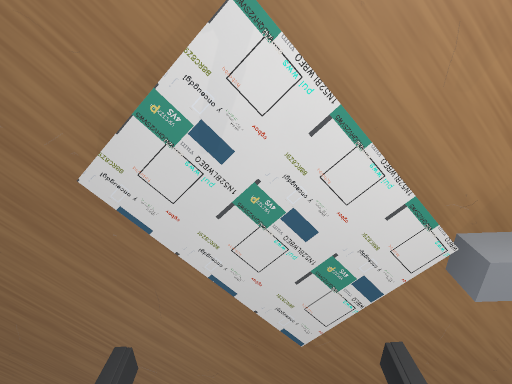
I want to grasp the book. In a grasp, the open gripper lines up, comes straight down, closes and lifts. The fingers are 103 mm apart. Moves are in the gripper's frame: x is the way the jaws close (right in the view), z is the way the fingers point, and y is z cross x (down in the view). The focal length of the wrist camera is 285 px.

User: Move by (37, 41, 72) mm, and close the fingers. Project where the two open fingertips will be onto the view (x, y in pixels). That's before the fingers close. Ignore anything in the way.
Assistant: (237, 297) and (382, 295)

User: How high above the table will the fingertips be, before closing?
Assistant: 9 mm

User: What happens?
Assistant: It slips out as the fingers close.

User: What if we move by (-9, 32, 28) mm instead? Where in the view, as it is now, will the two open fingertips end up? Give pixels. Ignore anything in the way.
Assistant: (150, 347) and (335, 344)

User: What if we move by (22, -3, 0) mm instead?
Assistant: (186, 351) and (435, 346)
